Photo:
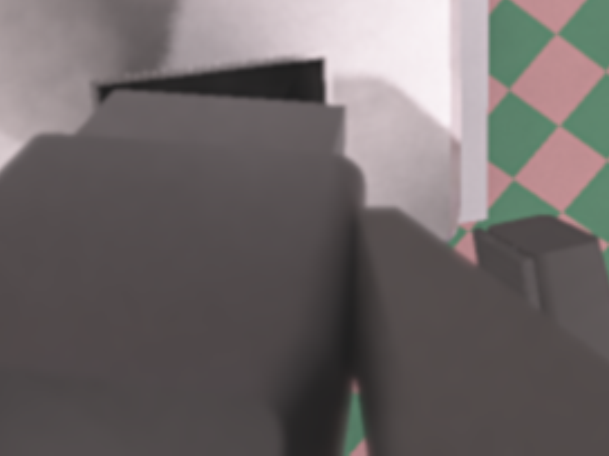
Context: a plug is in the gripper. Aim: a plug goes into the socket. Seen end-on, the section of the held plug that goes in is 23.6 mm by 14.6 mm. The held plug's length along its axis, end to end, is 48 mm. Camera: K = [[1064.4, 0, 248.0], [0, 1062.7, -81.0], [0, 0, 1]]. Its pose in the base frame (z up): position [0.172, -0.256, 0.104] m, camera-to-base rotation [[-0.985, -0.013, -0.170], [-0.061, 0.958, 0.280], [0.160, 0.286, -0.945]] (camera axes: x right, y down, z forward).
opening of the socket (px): [217, 135]
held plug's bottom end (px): [228, 165]
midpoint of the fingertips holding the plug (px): [143, 286]
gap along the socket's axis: 6.6 mm
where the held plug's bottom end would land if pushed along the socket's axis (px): [220, 134]
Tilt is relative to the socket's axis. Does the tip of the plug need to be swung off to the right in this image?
No.
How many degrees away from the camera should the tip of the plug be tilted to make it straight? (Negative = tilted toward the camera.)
-11.2°
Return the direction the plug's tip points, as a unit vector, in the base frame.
[-0.34, 0.09, -0.93]
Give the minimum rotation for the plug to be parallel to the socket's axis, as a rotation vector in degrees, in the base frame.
[-5, -20, 0]
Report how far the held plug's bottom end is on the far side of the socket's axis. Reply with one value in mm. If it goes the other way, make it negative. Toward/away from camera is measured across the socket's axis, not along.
0.0
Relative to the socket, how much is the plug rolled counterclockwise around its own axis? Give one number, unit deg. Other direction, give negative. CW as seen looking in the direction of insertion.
-3.5
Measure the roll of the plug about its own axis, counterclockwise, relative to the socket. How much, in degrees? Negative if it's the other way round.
-3.5
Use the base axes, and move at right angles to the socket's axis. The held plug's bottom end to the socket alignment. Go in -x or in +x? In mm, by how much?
+x, 0.3 mm
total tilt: 20.9 deg
